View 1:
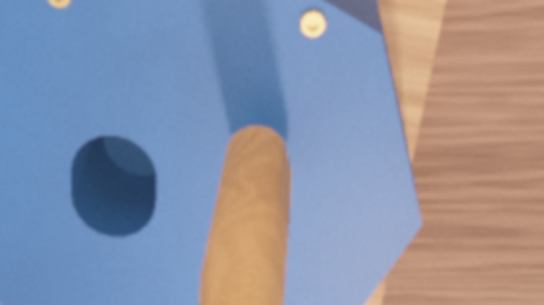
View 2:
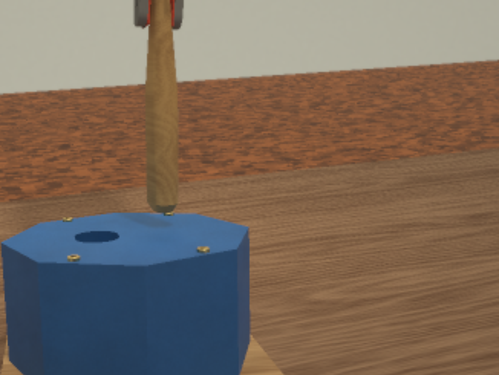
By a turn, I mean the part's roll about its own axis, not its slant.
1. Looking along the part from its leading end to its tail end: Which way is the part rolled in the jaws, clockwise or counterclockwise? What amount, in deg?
14° clockwise
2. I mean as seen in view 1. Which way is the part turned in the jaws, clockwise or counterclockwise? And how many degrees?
14° counterclockwise
